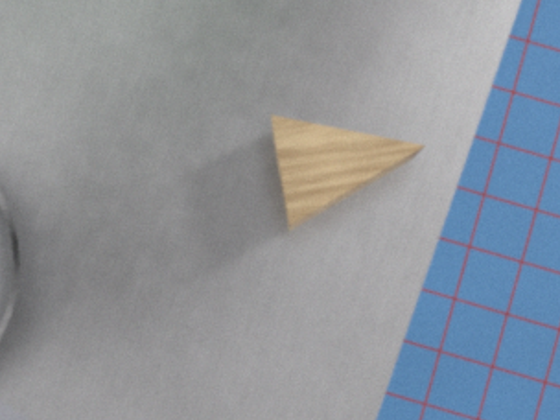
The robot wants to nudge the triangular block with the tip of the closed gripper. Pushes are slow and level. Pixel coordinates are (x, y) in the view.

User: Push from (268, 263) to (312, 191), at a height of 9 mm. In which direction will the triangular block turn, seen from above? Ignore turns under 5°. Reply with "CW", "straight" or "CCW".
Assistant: straight
